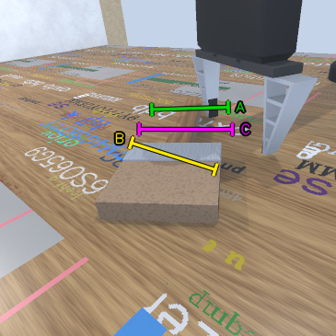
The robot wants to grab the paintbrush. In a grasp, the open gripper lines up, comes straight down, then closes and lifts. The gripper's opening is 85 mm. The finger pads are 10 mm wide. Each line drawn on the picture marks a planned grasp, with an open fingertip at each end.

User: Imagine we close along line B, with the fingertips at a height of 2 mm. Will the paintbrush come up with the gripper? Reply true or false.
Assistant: false
